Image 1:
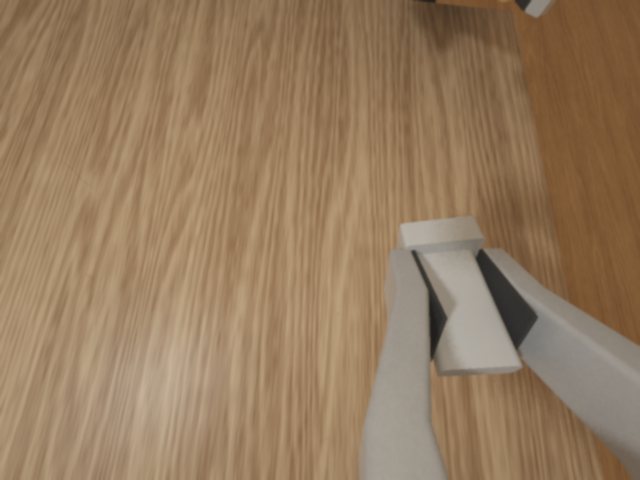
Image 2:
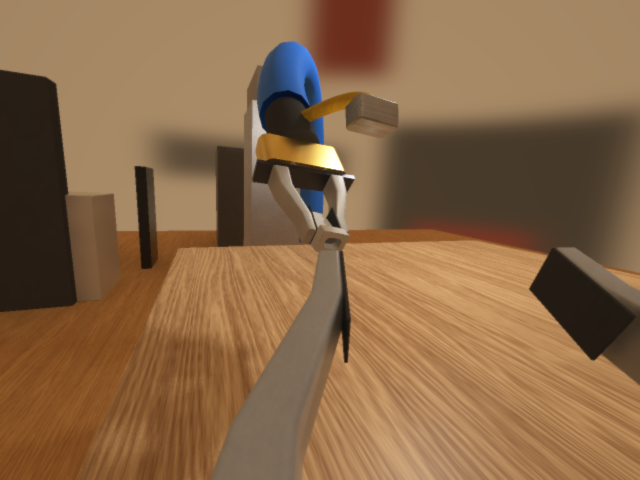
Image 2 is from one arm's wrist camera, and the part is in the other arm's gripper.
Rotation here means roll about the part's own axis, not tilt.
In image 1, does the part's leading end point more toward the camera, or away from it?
away

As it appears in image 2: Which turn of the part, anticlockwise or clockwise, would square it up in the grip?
anticlockwise

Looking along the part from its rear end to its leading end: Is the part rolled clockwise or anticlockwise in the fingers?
anticlockwise
